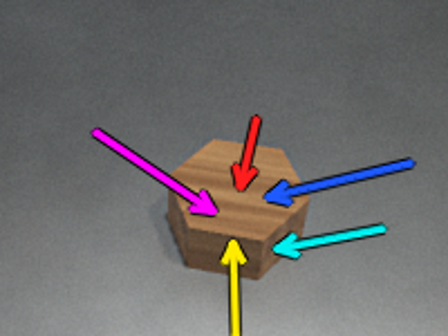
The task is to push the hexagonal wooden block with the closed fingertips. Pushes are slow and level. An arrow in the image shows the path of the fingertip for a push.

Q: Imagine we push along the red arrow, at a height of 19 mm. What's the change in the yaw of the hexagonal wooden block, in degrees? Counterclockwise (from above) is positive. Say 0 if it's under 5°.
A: 0
